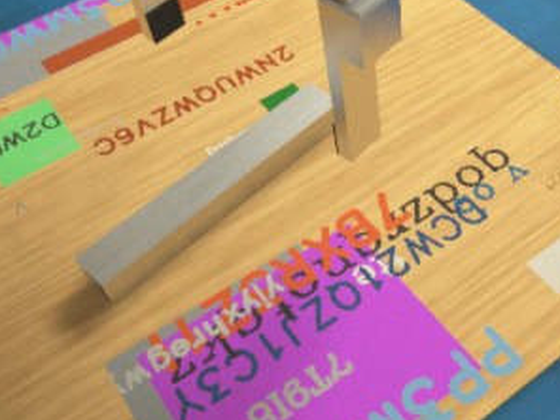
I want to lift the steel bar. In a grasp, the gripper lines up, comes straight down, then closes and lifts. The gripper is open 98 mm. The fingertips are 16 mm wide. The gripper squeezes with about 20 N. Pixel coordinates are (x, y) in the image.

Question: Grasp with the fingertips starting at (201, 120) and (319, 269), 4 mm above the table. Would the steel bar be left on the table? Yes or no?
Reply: No
